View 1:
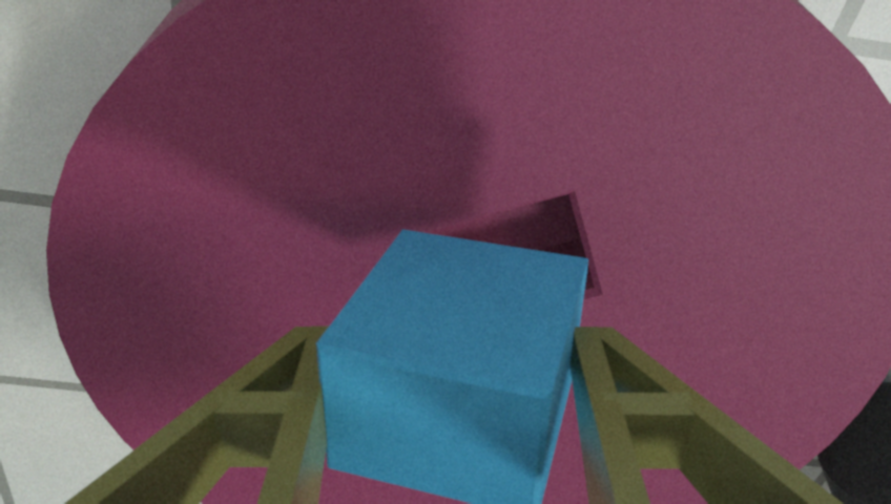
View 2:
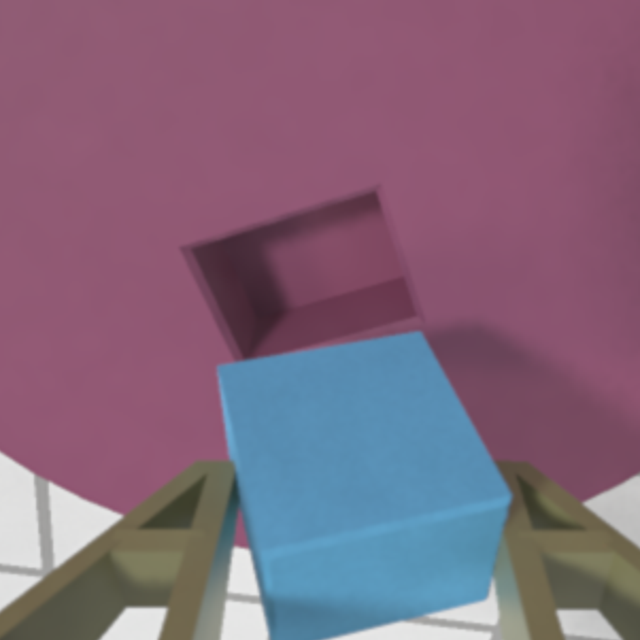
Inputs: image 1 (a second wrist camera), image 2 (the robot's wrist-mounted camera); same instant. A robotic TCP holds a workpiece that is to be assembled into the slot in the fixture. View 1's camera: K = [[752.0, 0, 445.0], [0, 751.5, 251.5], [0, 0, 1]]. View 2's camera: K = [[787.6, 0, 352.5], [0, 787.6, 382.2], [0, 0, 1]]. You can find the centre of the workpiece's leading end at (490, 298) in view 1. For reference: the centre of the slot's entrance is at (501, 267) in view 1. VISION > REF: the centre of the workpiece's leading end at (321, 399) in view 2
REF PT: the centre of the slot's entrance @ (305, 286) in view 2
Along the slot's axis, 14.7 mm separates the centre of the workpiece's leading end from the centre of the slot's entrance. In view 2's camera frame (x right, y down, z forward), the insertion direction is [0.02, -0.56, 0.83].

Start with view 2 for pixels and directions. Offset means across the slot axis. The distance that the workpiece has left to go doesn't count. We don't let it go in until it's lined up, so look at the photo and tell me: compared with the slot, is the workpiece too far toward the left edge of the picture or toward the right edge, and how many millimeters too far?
Toward the right edge, 3.5 mm
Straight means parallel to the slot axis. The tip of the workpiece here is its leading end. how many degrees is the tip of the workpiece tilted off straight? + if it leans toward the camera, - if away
+6.0°
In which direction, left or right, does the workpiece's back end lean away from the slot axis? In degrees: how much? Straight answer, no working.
17.9 degrees right
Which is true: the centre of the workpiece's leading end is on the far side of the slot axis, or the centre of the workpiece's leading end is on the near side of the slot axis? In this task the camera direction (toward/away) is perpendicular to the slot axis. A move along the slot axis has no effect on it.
far side
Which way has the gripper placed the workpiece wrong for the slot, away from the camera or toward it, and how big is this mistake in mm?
Away from the camera, 6.6 mm.
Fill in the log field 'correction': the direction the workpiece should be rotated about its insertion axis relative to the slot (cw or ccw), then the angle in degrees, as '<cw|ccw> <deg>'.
ccw 18.1
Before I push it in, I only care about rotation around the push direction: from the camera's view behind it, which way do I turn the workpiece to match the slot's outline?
Counterclockwise
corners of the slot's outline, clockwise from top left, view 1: (402, 242), (569, 197), (595, 291), (442, 329)
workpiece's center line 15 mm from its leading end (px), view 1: (457, 370)
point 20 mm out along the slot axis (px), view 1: (511, 368)
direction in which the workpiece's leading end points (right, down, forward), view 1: [0.29, -0.47, 0.83]
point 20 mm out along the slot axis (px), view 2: (292, 373)
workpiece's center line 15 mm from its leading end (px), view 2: (357, 496)
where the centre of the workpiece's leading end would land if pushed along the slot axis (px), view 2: (327, 334)
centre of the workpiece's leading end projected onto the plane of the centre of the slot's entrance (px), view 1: (485, 229)
